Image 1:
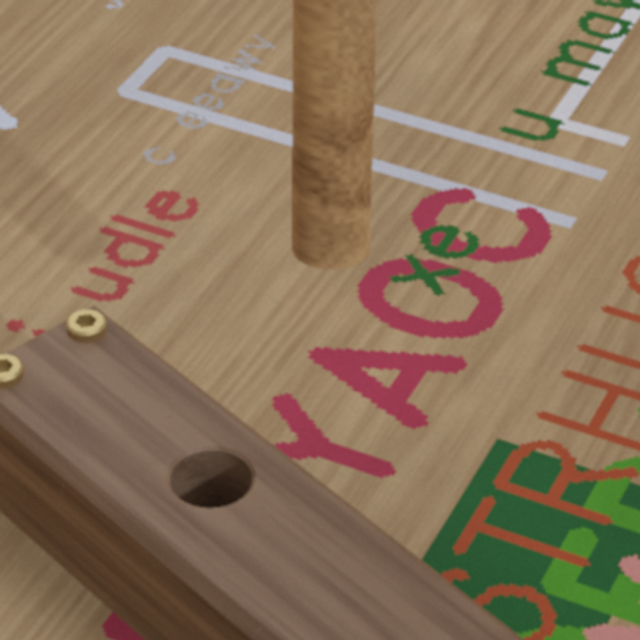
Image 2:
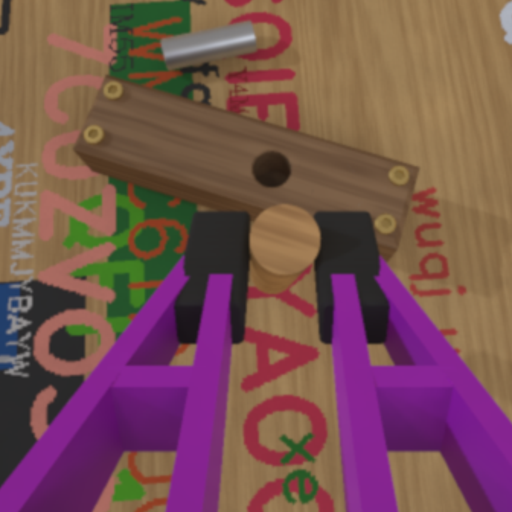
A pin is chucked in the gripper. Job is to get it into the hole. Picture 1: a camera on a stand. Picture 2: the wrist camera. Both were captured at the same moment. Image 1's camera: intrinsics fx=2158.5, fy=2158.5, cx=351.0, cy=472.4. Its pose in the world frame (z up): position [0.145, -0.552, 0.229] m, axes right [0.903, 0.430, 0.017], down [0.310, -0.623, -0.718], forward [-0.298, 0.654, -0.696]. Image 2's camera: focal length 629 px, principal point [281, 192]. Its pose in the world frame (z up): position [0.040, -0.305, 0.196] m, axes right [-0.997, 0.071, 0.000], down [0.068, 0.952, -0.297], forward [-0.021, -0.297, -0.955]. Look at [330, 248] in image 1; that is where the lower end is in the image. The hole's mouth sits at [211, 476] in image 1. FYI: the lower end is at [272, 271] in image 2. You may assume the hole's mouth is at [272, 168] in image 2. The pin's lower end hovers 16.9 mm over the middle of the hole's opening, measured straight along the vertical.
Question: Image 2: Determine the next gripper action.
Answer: Tilt the pin's top 3 deg to the left and 5 deg toward the top of the picture, pivoting on its lower end. Shift the pin 33.5 mm toward the top of the picture. Then slide it straight in.
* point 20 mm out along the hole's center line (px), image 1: [206, 367]
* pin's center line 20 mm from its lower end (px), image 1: [332, 123]
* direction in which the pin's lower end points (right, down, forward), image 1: [-0.02, 0.79, 0.62]
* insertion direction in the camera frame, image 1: [-0.02, 0.72, 0.70]
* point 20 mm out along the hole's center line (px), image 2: [270, 143]
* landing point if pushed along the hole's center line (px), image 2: [273, 282]
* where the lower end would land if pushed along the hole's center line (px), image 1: [329, 338]
